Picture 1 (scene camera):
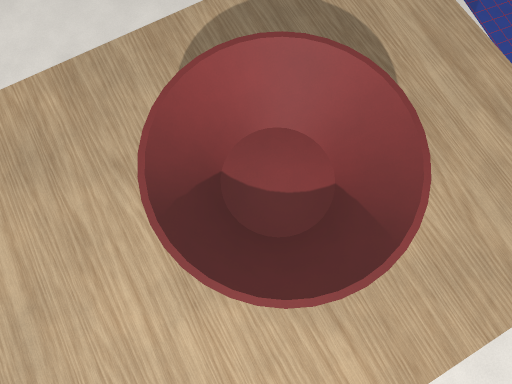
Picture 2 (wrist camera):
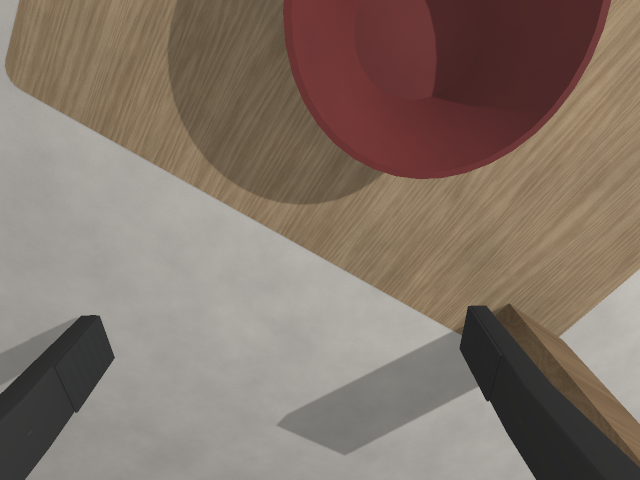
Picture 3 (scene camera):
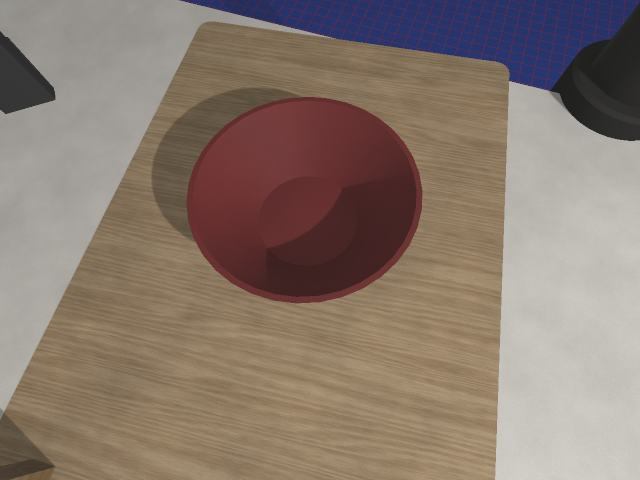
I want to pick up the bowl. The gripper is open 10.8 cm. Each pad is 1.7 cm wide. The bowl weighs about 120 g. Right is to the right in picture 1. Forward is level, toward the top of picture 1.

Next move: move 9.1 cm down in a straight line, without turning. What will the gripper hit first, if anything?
Nothing
